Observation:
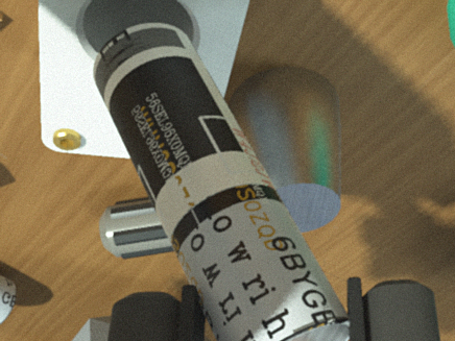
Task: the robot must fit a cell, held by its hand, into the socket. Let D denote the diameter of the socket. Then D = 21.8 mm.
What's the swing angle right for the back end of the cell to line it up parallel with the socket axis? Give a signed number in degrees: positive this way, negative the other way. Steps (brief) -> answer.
Tip at (144, 64)
50 mm back along its center line: (246, 259)
If it were straight, that would be at (144, 276)
The difference has a component of 102.5 px right
At about 6.0 px/mm, that's 102.5 / 6.0 = 17.1 mm
Its back end leans asin(17.1 / 50) = 20° that way, so its tip points left
Answer: -20
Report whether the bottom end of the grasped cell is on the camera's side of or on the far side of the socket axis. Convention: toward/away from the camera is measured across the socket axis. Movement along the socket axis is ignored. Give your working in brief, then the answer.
Tip at (144, 64), socket at (139, 34)
Gap along the axis ≈ 5.1 mm
Pushed straight in, it lands at (144, 46)
Its miss has a component of 11.6 px away from the camera
Scale that way ≈ 3.84 px/mm
Offset = 11.6 / 3.84 = 3.0 mm
Answer: far side
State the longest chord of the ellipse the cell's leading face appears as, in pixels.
104
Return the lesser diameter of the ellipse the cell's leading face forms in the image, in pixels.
76
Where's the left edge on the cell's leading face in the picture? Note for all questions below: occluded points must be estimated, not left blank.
(92, 73)
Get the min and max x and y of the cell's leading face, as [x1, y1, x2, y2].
[92, 21, 193, 102]
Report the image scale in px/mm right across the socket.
5.1
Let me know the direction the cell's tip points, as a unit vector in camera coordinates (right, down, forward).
[-0.47, -0.79, 0.40]
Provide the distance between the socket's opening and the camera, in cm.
15.2 cm
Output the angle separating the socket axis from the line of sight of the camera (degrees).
41
